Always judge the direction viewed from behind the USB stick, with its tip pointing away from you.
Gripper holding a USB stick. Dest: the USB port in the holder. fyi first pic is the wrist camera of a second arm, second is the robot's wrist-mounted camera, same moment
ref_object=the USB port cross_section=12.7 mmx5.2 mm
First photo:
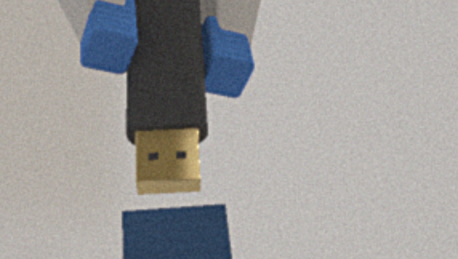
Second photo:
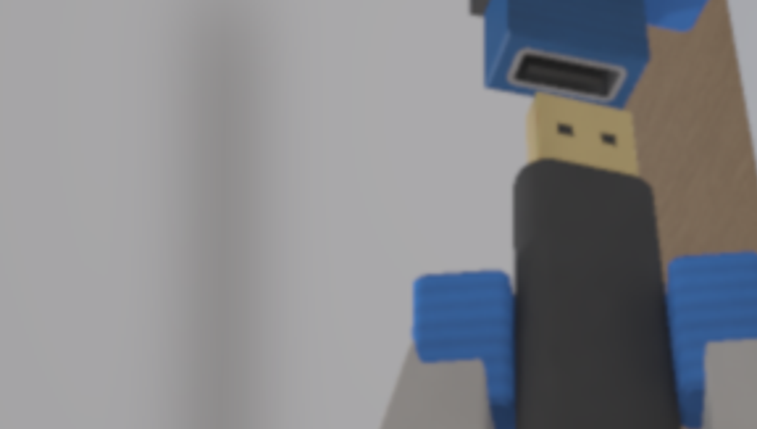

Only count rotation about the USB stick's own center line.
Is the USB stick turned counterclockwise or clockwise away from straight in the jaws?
clockwise
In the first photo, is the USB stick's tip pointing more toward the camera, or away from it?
toward
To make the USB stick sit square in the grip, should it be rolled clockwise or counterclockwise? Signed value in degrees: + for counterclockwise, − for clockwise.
21.9
